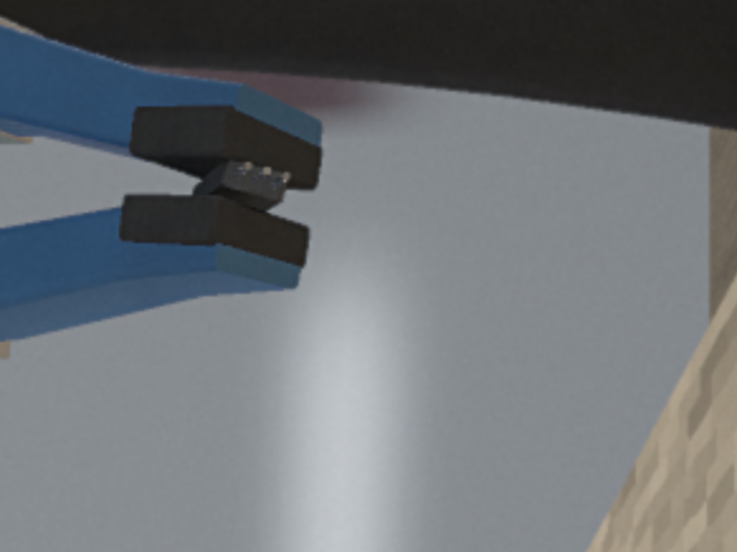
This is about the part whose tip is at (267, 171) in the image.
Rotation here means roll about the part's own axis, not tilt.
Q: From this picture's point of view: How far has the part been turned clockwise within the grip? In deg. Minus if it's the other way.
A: 6.6

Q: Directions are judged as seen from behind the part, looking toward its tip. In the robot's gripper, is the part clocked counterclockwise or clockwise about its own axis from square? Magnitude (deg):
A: Counterclockwise, 6.6 degrees

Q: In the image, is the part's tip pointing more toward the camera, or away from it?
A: Toward
